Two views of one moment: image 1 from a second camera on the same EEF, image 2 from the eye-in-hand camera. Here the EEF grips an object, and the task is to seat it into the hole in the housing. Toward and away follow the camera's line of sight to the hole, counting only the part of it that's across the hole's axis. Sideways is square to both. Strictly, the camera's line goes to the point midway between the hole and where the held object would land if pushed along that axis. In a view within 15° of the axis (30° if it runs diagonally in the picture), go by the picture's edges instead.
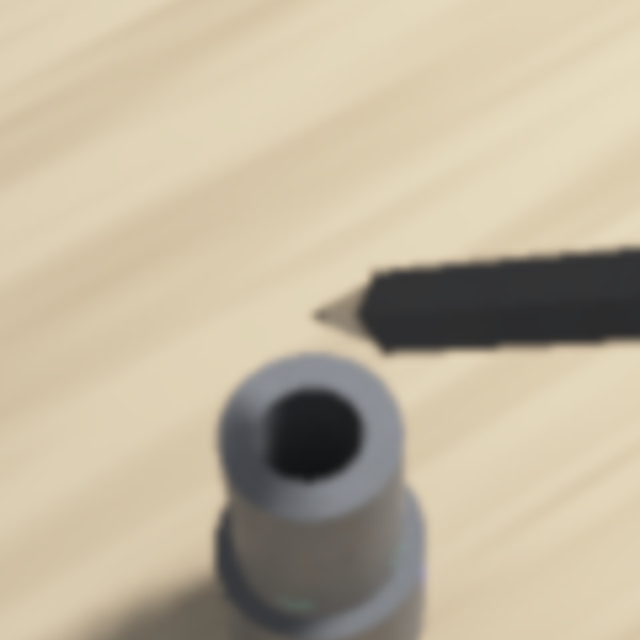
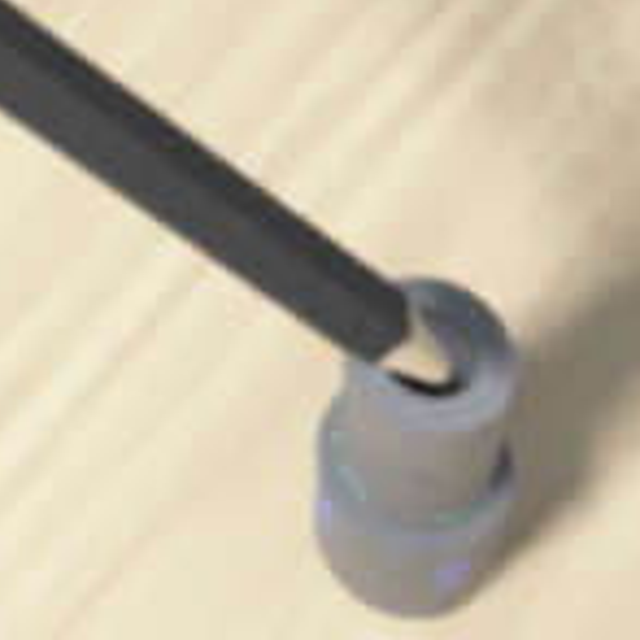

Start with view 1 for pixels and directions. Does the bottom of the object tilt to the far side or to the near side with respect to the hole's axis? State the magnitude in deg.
Far side, 20°

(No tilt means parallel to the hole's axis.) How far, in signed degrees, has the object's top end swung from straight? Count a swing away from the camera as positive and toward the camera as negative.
-20°

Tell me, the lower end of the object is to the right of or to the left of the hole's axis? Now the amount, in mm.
Right, 1.1 mm

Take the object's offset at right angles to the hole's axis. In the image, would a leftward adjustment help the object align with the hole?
Yes

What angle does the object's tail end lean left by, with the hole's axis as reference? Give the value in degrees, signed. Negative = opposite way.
-27

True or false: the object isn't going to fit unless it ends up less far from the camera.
True
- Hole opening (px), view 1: (311, 435)
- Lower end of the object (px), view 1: (316, 316)
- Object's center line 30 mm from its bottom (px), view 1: (531, 301)
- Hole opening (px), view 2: (429, 352)
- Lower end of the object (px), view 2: (458, 383)
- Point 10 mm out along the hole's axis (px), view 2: (435, 315)
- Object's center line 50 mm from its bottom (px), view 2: (81, 112)
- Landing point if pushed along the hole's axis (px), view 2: (451, 423)
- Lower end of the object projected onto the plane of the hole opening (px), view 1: (320, 361)

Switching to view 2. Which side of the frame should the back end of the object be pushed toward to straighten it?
Right

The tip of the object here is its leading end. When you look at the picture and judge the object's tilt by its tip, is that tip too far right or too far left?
The tip is too far right.
